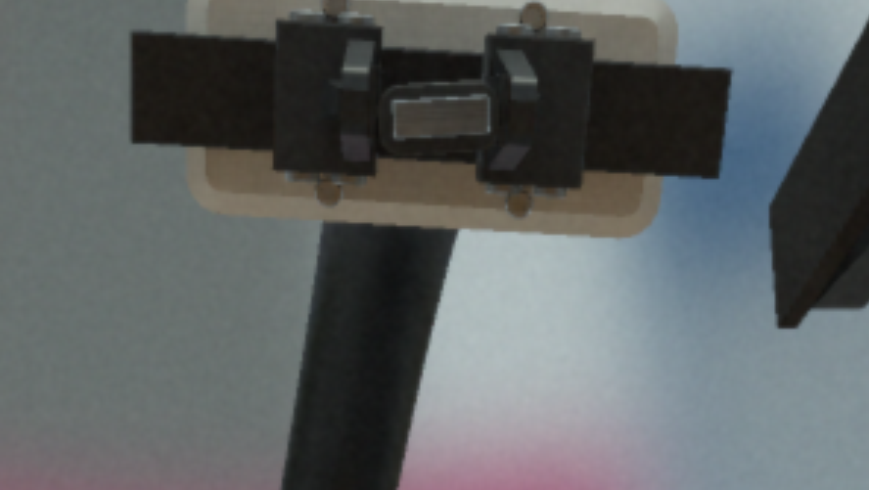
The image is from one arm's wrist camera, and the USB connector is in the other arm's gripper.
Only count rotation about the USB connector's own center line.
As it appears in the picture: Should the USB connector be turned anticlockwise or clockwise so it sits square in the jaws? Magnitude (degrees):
Clockwise, 6°
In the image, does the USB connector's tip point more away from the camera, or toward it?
Toward
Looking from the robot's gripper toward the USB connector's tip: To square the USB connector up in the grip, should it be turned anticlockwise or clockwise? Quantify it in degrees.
Anticlockwise, 6°
